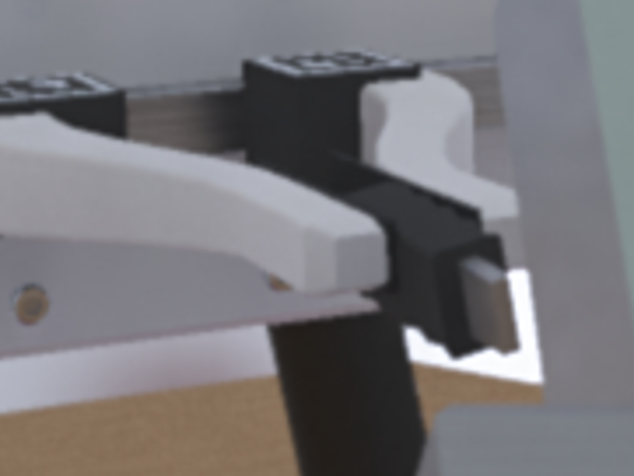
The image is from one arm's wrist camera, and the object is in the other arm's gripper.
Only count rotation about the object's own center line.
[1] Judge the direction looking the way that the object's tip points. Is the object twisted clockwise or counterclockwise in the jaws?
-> clockwise
